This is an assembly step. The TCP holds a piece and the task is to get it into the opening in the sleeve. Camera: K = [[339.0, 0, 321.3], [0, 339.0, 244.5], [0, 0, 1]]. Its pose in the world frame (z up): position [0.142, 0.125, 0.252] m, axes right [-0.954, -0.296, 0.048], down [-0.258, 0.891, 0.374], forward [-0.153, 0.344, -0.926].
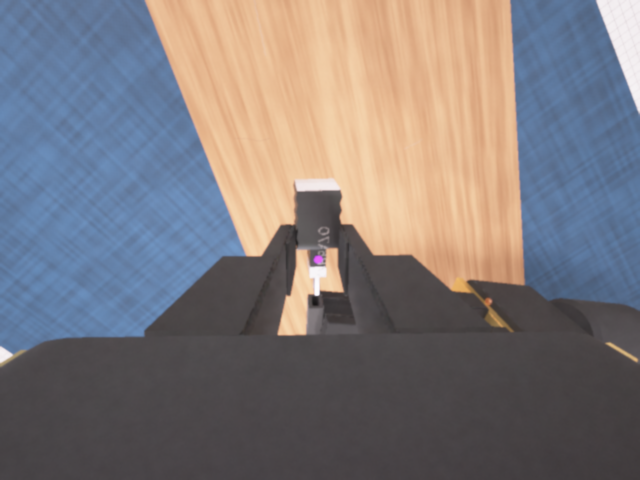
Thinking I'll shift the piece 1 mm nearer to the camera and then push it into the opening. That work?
Not yet. Tilt the piece's rear end 2 degrees to the right, pivoting on its tip. Turn it 2 degrees clockwise, as seen from its rear end. Then make that move, and slide it straight in.

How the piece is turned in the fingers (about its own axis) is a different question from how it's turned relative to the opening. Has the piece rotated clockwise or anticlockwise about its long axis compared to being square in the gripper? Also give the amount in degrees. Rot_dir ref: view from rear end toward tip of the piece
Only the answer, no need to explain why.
anticlockwise, 7 degrees

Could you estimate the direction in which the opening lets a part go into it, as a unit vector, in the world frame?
[-0.25, 0.96, -0.10]

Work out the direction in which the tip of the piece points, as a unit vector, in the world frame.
[-0.29, 0.96, -0.07]
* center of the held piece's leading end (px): (316, 291)
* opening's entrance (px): (315, 300)
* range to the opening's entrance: 18.4 cm
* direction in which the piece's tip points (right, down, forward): [-0.01, 0.90, 0.43]
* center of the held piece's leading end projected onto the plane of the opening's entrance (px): (315, 299)
